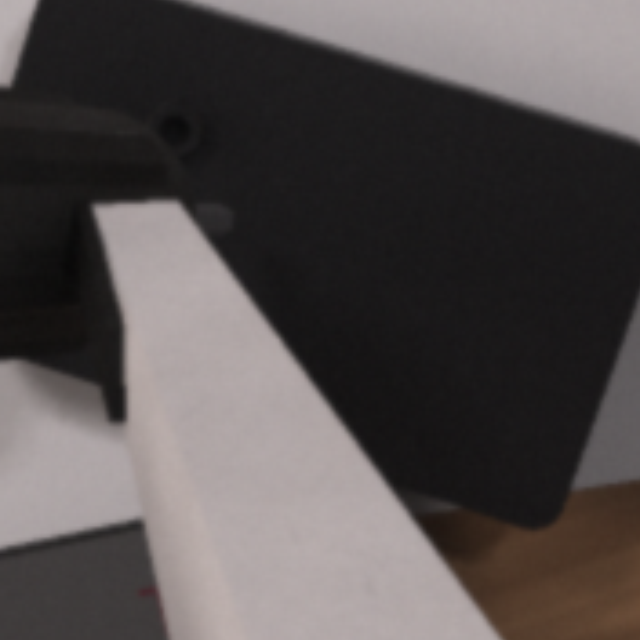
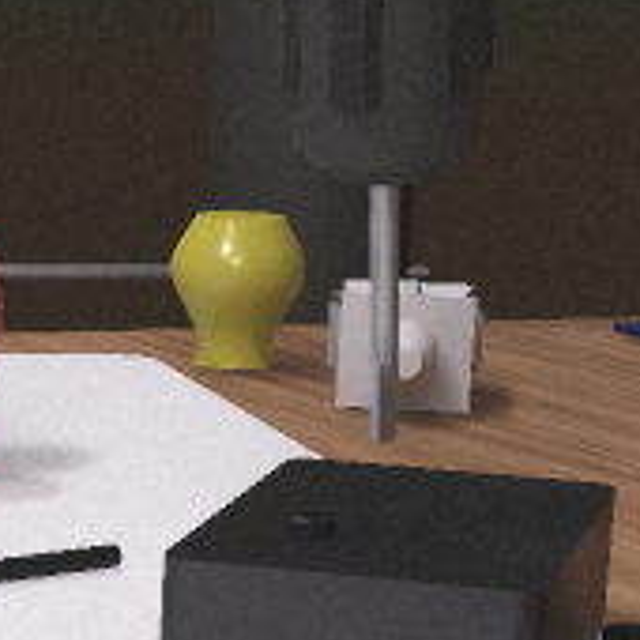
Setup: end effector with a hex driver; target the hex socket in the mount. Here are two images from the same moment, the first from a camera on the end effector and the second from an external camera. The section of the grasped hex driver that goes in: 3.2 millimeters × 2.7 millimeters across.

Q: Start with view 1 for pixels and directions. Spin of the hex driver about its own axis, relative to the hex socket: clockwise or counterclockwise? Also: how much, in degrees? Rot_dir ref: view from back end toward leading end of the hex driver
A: Can't tell exactly from this view: somewhere between 6° clockwise and 23° counterclockwise. A closer look or another angle would help.
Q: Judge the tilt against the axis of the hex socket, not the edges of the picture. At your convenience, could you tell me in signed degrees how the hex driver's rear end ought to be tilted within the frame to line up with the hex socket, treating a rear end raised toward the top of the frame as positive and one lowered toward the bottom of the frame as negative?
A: -5°
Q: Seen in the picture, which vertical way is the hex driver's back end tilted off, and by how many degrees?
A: Up, 5°
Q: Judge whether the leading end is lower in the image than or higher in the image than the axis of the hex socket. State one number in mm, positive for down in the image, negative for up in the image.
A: +8.5
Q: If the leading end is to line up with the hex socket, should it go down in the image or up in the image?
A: Up
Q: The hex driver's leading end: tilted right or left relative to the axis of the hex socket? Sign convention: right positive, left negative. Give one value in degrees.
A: +17
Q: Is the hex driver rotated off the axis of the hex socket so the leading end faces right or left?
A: Right
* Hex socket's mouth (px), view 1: (175, 131)
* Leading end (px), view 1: (221, 219)
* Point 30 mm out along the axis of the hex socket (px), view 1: (160, 154)
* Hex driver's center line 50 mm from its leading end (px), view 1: (30, 222)
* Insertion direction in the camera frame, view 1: [0.20, -0.09, 0.98]
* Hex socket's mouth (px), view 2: (310, 514)
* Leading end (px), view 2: (384, 437)
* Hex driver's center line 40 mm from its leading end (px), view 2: (386, 106)
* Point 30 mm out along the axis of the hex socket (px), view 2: (326, 250)
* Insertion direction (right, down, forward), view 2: [-0.03, 0.96, 0.27]
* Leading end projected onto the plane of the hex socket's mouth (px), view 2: (379, 508)
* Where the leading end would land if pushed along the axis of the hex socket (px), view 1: (223, 211)
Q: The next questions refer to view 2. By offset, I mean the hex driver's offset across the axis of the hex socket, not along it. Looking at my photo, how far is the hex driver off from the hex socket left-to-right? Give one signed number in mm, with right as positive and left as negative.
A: +7.8 mm
